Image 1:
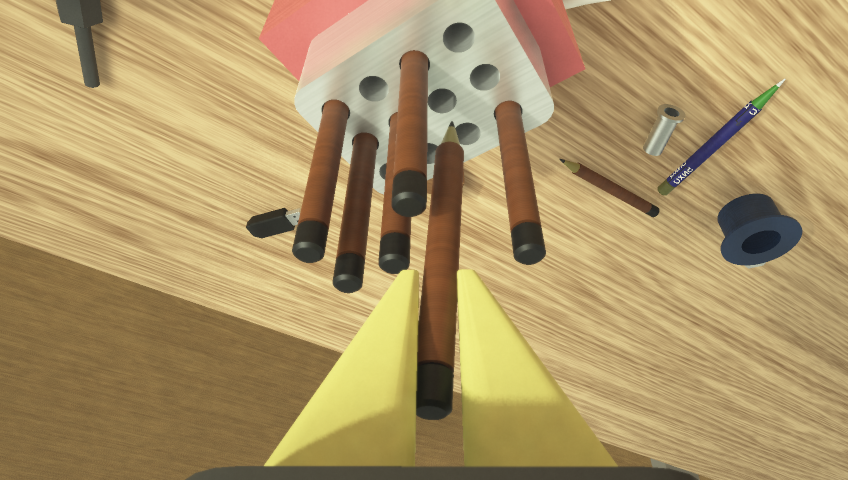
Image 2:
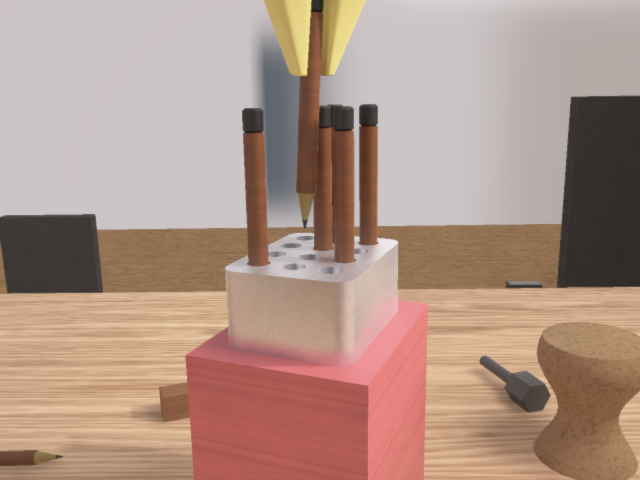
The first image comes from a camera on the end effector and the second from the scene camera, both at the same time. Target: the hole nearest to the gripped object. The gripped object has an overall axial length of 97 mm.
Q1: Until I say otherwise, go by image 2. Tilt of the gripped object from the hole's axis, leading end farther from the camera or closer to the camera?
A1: closer
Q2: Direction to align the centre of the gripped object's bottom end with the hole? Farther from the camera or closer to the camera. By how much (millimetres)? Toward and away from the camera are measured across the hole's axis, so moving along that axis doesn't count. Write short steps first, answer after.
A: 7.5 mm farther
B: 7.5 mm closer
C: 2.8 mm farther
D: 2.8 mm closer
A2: Image 2: leading end at (304, 228), hole at (309, 257)
Image 1: leading end at (452, 122), hole at (442, 101)
Let g be the gap along the axis, d the offset away from image 2's camera, and s the offset to the right in image 2
s ≈ -1.7 mm
In image 2 it looks 12.3 mm out along the axis: 0.97 g + 0.26 d = 12.3
In image 1 it looks 3.0 mm across the axis (right is positive): -0.57 d - 0.82 s = 3.0
Solving: g = 13.4 mm, d = -2.8 mm
Answer: C
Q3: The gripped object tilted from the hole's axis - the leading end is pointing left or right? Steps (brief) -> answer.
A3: Leading end at (304, 228)
50 mm back along its center line: (308, 108)
If it were straight, that would be at (302, 108)
The difference has a component of 6.9 px right
At about 2.45 px/mm, that's 6.9 / 2.45 = 2.8 mm
Its rear end leans asin(2.8 / 50) = 3° that way, so its leading end points left
Answer: left
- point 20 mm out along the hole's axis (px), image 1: (442, 138)
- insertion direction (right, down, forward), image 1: [0.01, -0.75, 0.66]
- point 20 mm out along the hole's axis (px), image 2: (308, 211)
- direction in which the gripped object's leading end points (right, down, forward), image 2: [-0.04, 0.98, 0.19]
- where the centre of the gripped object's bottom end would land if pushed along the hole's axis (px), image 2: (305, 258)
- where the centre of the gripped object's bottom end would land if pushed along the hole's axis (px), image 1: (451, 97)
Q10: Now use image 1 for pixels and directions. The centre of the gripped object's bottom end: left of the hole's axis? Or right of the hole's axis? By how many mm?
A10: right, 3.0 mm
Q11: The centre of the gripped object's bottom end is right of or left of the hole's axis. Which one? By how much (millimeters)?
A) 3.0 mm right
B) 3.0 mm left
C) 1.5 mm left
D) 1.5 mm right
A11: A
